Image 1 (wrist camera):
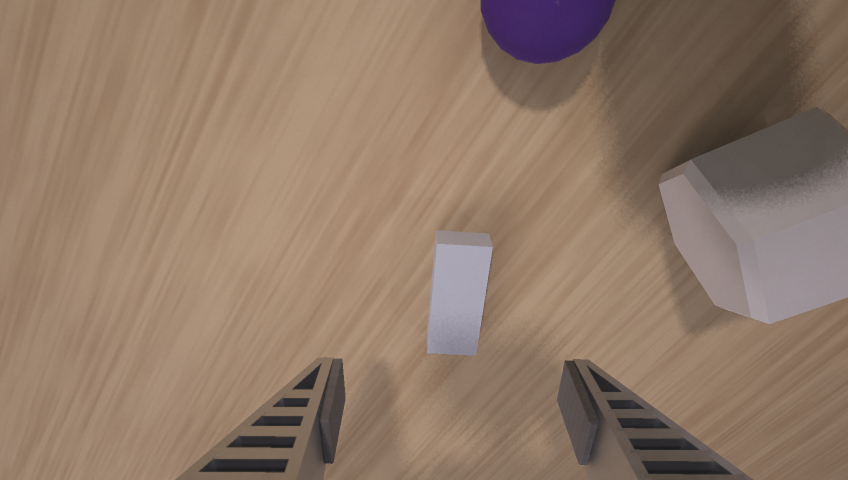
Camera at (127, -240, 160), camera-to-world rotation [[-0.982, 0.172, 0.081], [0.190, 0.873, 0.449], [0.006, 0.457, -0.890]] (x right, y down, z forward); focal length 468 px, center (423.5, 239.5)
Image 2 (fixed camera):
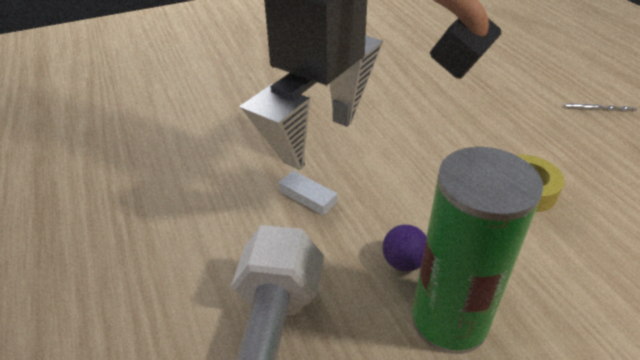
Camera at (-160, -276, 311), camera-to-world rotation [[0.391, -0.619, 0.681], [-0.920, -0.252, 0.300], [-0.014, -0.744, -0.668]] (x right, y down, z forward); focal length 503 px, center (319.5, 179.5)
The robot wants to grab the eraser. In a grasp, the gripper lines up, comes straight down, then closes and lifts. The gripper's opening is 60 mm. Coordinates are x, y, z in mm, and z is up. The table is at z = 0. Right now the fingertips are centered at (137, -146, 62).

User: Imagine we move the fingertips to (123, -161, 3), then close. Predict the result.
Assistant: It's held firmly, and lifts cleanly.

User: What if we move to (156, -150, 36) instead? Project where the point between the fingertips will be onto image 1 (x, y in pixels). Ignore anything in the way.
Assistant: (388, 322)
